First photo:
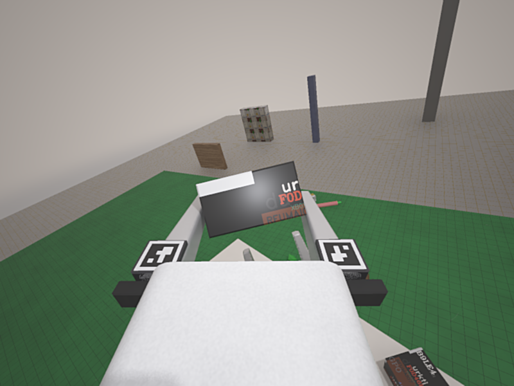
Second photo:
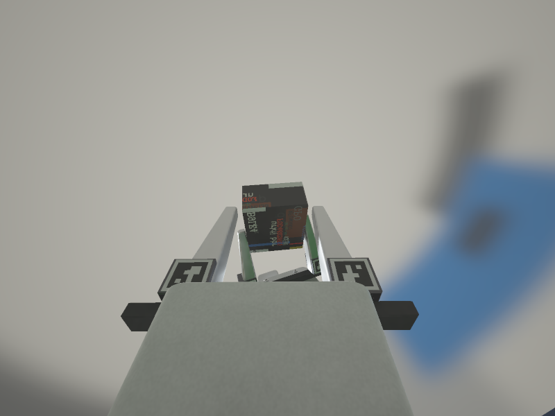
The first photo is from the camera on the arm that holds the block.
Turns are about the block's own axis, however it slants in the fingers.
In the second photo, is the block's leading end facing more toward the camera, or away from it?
Toward
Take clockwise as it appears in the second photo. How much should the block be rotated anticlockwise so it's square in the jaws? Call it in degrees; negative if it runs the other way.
+13
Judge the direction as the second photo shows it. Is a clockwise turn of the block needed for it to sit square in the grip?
No
